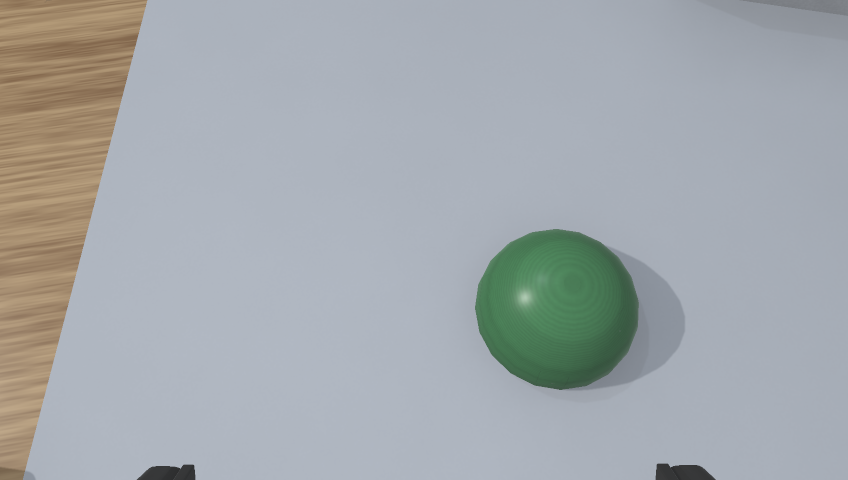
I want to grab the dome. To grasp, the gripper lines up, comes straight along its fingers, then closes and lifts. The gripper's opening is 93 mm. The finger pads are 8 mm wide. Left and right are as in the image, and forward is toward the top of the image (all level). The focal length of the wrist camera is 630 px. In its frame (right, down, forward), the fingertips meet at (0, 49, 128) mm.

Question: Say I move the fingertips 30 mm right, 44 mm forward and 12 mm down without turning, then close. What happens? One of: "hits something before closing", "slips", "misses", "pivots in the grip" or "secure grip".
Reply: slips

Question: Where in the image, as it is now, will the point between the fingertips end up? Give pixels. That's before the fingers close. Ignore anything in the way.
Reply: (546, 288)

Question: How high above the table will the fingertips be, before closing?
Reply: 14 mm
